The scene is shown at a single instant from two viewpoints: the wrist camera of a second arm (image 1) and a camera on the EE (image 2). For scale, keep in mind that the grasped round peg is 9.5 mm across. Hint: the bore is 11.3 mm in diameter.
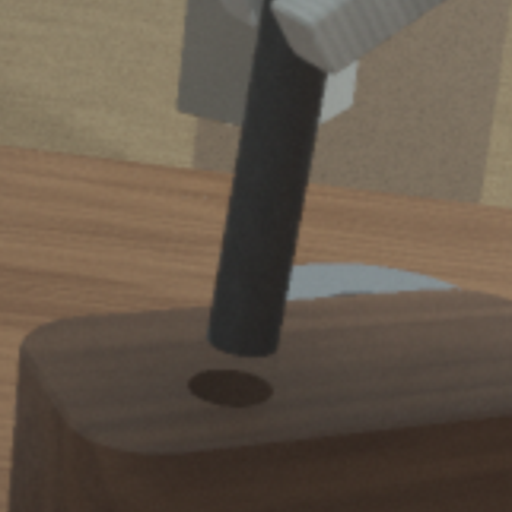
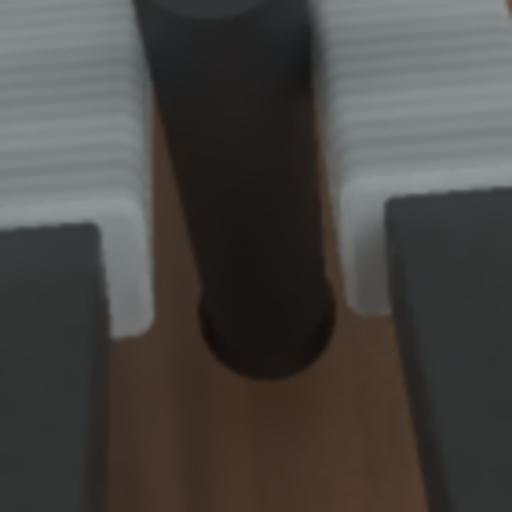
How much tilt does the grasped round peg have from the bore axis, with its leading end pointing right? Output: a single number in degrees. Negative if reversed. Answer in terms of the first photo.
-3
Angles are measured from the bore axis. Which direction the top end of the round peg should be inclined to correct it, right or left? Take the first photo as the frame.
It should be inclined to the left.
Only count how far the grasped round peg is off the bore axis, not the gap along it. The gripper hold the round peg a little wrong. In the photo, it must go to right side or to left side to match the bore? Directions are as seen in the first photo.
Left side
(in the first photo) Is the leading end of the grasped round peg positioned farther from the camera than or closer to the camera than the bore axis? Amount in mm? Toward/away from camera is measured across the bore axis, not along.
0 mm
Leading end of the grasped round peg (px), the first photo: (242, 341)
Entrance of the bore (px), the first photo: (230, 387)
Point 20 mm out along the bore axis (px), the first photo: (246, 246)
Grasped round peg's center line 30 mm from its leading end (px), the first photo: (280, 125)
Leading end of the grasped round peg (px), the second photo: (265, 293)
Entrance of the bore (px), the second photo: (267, 310)
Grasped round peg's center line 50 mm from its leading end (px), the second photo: (226, 33)
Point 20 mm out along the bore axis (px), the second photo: (258, 216)
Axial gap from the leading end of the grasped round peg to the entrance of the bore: 7 mm
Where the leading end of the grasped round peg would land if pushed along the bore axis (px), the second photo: (268, 321)
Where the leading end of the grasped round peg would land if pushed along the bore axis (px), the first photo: (236, 387)
